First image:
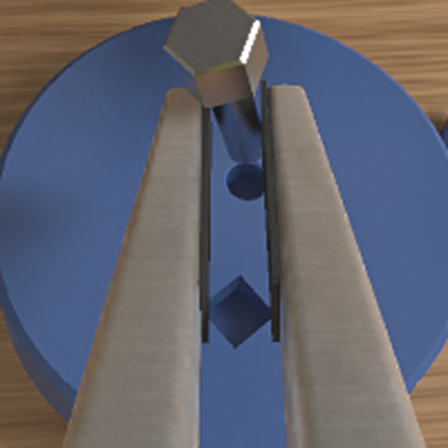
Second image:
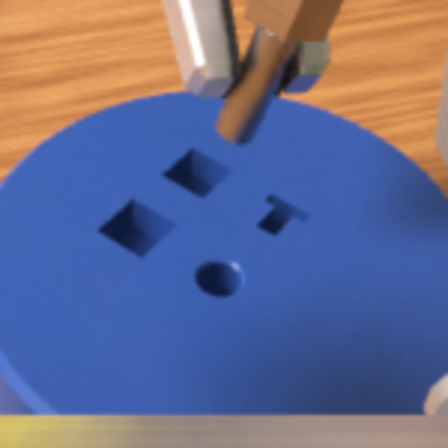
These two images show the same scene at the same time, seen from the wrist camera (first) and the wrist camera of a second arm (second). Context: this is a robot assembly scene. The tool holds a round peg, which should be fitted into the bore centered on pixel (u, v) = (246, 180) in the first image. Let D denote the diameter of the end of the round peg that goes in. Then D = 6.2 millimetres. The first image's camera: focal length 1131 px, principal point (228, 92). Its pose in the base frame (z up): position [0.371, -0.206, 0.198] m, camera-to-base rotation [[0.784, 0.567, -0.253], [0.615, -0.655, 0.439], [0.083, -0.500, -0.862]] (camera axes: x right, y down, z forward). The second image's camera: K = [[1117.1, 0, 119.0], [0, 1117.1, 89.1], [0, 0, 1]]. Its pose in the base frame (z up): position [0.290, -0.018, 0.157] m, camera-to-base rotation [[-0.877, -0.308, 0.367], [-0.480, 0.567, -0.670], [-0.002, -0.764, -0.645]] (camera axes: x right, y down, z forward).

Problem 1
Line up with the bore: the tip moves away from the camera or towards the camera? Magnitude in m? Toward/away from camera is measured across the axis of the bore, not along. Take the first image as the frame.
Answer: Away, 0.0069 m

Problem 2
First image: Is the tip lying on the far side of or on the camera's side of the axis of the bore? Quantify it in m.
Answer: Camera's side, 0.0069 m

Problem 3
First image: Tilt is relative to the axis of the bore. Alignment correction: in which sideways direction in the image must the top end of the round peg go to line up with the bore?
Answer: Right

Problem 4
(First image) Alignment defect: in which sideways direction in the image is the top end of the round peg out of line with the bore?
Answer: Left

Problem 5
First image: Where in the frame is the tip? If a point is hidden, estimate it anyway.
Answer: (247, 147)

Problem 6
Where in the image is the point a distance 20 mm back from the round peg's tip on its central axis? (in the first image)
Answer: (224, 77)

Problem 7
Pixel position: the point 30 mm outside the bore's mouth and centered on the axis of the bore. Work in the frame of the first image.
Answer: (265, 94)

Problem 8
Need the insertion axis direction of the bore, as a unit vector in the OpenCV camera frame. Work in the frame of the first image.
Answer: [-0.08, 0.50, 0.86]

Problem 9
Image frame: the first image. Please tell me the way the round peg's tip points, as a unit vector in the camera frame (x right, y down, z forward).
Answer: [0.17, 0.53, 0.83]

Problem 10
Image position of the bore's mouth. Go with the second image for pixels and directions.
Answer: (219, 277)

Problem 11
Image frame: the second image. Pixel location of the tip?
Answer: (234, 132)

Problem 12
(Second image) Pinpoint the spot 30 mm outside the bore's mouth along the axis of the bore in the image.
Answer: (231, 138)

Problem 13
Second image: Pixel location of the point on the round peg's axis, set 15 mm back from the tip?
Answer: (267, 55)

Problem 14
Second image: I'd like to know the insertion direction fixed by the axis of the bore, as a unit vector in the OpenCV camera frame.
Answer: [0.00, 0.76, 0.65]

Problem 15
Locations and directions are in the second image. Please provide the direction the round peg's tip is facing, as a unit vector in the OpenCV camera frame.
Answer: [-0.25, 0.74, 0.62]

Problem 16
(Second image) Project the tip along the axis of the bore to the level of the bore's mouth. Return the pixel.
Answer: (224, 245)

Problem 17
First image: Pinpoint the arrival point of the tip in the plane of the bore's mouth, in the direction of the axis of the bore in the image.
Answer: (233, 214)
